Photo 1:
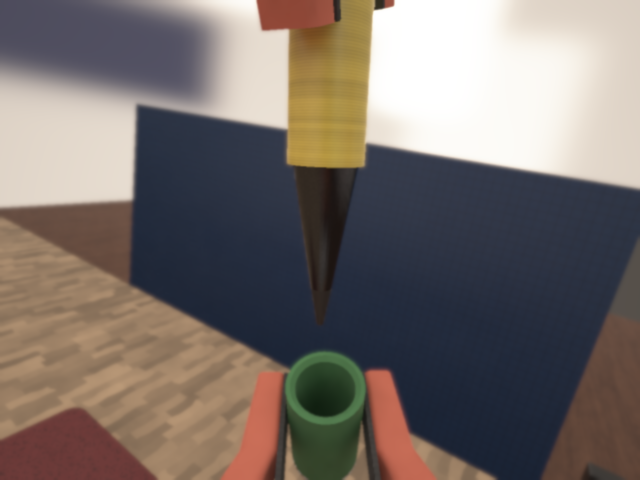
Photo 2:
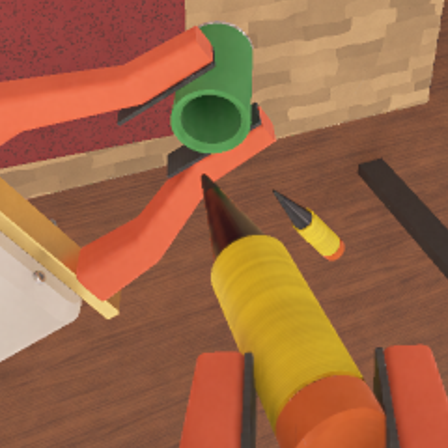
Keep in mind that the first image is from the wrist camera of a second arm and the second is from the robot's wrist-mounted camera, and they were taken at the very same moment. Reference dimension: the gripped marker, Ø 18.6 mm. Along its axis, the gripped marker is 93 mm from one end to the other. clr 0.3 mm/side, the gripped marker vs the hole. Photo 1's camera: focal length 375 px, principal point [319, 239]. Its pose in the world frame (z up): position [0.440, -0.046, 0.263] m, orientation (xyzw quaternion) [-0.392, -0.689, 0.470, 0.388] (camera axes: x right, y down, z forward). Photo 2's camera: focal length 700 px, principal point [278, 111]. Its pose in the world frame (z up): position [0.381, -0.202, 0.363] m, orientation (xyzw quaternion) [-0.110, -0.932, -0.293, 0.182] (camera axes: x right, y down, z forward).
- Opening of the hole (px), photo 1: [325, 385]
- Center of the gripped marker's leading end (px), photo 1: [319, 323]
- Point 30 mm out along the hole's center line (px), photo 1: [326, 319]
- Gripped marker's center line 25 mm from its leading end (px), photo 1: [323, 234]
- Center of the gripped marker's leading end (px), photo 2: [203, 176]
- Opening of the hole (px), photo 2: [210, 122]
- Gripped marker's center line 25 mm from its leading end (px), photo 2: [229, 226]
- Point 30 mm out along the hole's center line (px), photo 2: [203, 188]
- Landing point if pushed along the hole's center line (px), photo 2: [210, 117]
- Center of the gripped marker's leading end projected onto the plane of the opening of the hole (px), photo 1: [320, 382]

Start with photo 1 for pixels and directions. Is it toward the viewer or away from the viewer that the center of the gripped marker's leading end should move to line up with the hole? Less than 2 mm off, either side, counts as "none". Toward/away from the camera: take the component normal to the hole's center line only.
none

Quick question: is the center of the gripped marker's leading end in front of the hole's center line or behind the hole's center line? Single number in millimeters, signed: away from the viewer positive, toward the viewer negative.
0.9

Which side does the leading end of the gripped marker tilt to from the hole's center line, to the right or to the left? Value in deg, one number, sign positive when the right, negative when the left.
-2

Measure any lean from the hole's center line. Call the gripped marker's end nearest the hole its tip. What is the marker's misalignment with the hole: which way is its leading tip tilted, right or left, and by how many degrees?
Left, 2 degrees

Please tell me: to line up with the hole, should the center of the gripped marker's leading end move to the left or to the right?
Right

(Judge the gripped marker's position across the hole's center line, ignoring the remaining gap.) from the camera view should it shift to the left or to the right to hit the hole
to the right

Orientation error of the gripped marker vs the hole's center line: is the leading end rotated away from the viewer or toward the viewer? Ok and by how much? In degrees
Toward, 21 deg

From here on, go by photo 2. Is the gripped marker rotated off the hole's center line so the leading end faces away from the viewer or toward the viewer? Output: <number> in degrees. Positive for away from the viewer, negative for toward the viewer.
12

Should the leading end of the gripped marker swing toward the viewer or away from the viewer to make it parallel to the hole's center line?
Toward
